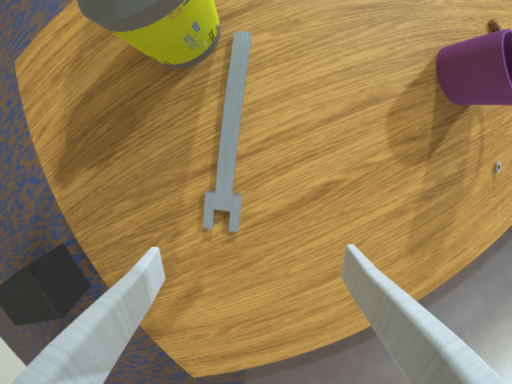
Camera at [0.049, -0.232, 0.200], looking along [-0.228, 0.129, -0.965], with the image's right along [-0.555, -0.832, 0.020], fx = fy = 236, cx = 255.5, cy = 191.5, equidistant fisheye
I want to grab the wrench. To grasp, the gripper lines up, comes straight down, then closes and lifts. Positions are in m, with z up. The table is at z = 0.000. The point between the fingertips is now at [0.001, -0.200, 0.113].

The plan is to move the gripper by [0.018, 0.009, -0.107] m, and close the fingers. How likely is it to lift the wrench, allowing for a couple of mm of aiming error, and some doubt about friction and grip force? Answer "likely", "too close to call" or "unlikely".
too close to call
